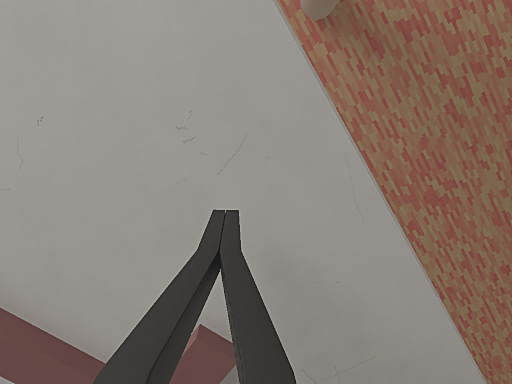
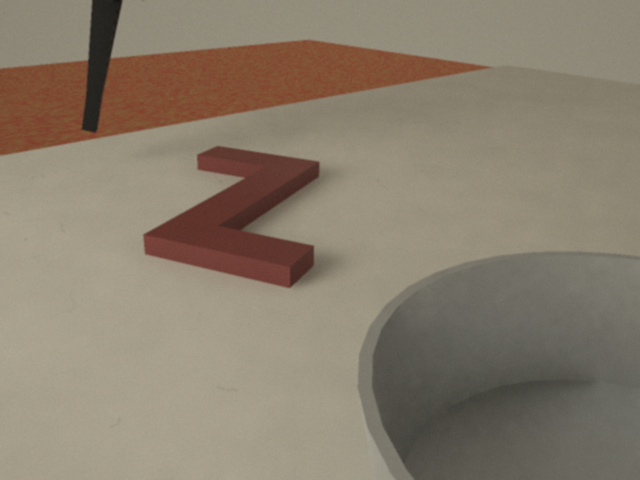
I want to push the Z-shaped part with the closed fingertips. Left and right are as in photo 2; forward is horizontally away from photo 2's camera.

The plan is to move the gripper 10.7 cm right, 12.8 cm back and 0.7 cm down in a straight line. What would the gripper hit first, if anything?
Nothing
